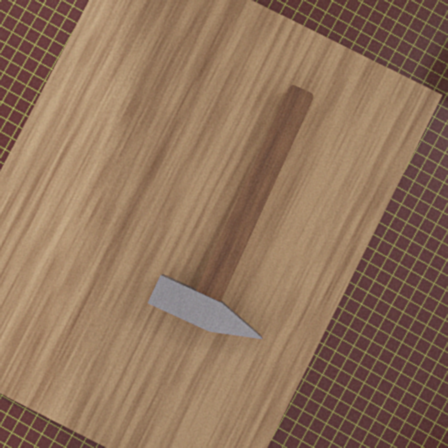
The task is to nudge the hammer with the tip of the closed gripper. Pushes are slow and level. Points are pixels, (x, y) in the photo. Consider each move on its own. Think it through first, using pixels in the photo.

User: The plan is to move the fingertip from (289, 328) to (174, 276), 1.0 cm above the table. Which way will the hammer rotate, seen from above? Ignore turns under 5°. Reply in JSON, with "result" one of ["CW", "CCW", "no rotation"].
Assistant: Center of mass: (205, 294)
Looking along the push, its line passes 0.3 cm right of the center of mass.
The fingertip meets that side 74° from head-on, so it slides along it, and the force ends up right of the center of mass.
That turns it counterclockwise.
Answer: {"result": "CCW"}

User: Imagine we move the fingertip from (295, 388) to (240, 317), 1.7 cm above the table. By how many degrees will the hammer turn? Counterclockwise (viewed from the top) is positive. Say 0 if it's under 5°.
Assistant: Center of mass: (205, 294)
Looking along the push, its line passes 1.0 cm right of the center of mass.
Pushing on the right turns it counterclockwise.
Answer: 20
